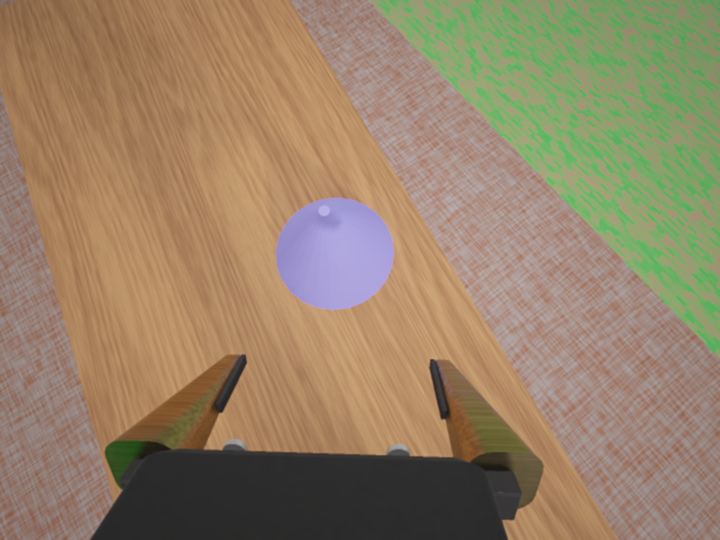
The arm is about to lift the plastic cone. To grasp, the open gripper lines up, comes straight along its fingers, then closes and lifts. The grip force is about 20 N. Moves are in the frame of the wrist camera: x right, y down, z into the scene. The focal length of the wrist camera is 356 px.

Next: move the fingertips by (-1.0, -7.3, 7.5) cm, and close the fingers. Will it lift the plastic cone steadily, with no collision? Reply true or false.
false

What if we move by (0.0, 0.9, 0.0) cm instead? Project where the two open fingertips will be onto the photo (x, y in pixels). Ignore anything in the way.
(246, 384) and (429, 389)

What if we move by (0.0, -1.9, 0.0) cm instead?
(246, 305) and (429, 309)
